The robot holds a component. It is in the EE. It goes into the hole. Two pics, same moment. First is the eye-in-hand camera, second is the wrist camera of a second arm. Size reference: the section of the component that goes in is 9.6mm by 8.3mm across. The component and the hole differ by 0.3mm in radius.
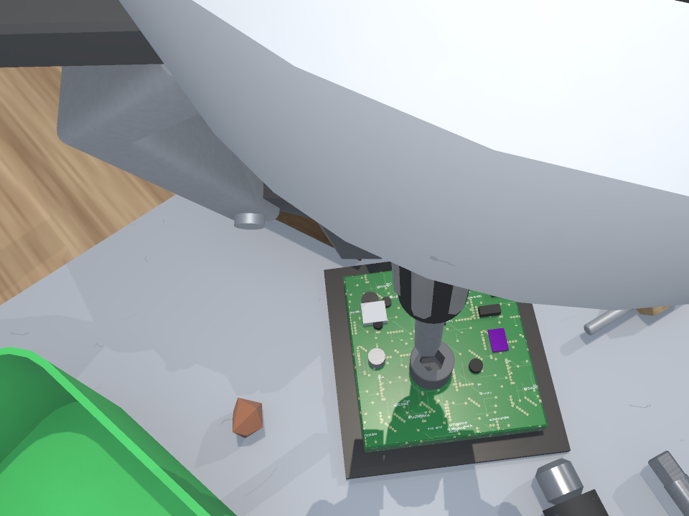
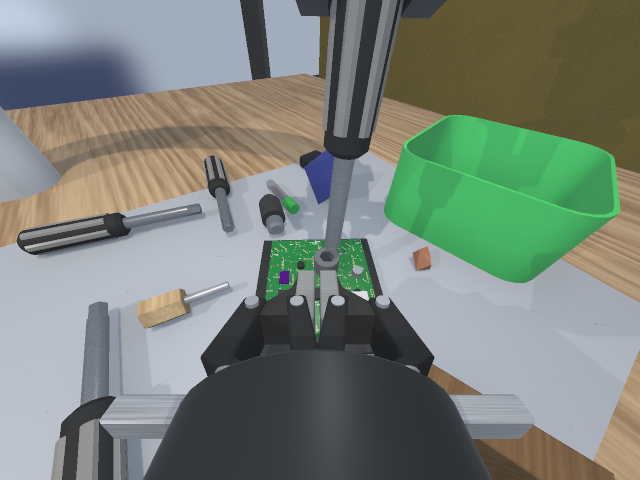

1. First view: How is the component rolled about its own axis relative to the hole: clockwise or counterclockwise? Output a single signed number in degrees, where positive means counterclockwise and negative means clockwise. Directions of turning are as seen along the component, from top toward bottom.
-8

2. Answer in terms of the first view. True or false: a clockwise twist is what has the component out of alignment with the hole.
True

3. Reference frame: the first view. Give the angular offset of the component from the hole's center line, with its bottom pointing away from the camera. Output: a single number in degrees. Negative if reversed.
+4

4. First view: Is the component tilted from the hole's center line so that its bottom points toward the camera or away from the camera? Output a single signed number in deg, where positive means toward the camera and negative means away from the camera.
-4

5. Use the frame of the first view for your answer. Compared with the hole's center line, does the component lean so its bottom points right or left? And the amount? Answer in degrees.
Right, 1°

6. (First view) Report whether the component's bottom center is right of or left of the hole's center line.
Left

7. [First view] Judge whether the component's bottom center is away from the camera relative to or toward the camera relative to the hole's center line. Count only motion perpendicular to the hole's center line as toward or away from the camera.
Away

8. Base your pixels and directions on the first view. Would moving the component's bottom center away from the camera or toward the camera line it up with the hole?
Toward
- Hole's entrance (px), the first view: [432, 359]
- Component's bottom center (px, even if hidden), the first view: [427, 346]
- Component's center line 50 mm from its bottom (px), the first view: [431, 303]
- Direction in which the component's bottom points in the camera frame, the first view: [0.09, 0.38, 0.92]
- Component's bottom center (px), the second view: [331, 246]
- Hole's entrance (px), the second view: [326, 256]
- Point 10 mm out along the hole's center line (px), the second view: [327, 246]
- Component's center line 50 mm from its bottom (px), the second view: [342, 172]
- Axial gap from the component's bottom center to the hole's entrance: 12.0 mm
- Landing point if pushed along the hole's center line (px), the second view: [330, 258]
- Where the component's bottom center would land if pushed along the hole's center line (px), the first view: [425, 356]

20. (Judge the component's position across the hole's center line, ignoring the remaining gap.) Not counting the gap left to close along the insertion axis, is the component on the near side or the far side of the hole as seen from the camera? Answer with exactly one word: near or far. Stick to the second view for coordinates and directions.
near

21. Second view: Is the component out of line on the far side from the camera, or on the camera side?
On the camera side, 1.3 mm.
